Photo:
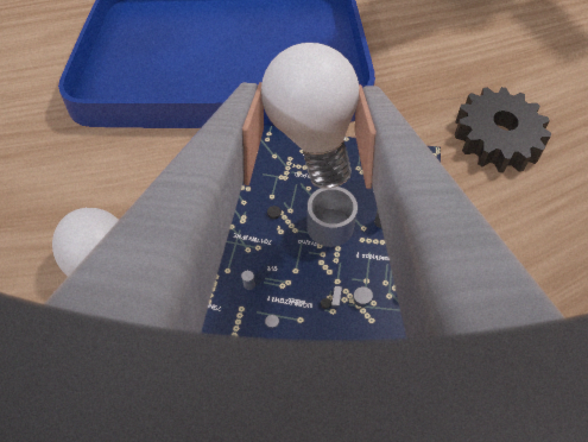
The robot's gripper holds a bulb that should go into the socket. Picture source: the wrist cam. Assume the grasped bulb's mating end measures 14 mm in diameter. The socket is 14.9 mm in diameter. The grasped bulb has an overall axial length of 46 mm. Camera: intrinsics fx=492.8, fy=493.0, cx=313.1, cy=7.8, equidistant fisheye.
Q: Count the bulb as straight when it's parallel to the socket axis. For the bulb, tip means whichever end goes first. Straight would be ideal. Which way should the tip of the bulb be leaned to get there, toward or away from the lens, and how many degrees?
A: Away from the lens, 19.7°
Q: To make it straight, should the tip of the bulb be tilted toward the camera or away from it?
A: The tip should be tilted 19.7° away from the camera.
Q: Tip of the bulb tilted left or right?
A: Right
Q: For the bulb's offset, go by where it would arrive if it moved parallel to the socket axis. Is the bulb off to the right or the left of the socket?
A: It's off to the left.
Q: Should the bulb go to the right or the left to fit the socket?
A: It should go to the right.
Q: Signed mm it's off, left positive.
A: 1 mm
